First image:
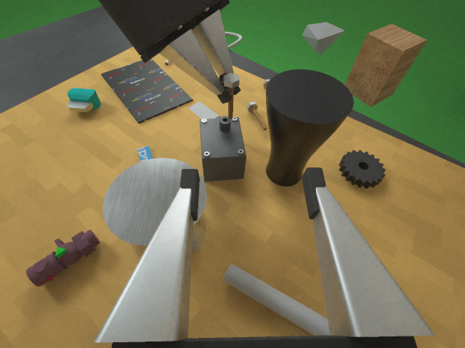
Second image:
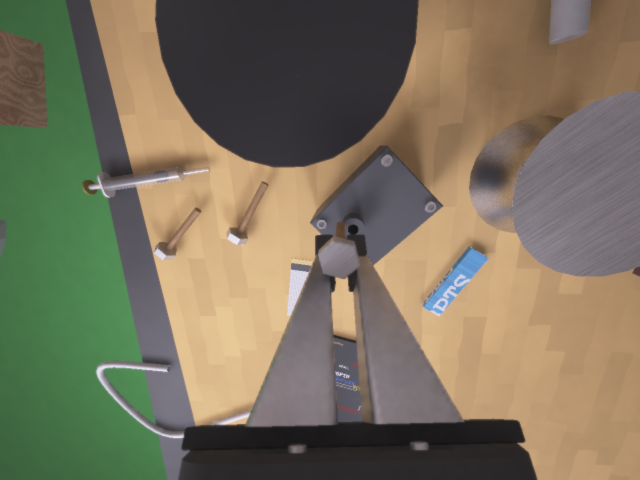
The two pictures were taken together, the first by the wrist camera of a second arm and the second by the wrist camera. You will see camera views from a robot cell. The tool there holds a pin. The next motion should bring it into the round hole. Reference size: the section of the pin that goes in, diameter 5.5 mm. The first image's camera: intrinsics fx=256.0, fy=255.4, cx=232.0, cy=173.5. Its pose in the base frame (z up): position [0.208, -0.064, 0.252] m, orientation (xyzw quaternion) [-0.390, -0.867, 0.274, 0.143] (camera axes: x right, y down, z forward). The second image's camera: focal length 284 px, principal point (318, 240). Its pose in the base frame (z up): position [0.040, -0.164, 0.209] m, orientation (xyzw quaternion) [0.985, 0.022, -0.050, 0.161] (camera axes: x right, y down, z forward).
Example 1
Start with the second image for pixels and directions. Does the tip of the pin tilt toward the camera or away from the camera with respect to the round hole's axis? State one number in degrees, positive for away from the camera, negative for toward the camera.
0
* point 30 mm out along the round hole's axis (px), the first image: (225, 97)
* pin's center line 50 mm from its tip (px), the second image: (338, 260)

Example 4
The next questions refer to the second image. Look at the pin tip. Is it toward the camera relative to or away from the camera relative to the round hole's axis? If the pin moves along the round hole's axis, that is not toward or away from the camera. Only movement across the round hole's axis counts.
toward

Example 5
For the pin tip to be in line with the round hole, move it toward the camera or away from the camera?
away
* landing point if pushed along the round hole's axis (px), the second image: (340, 225)
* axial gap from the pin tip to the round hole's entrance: 0.5 mm

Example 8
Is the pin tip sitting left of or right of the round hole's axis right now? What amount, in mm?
left, 6.9 mm

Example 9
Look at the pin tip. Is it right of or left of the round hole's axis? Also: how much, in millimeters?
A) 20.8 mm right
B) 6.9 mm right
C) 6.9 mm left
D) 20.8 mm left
C
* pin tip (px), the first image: (230, 117)
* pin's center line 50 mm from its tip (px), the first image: (231, 78)
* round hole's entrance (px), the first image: (225, 119)
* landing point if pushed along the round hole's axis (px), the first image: (230, 117)
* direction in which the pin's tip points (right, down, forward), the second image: [0.09, -0.31, 0.94]
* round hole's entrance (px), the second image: (353, 229)
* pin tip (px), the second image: (340, 226)
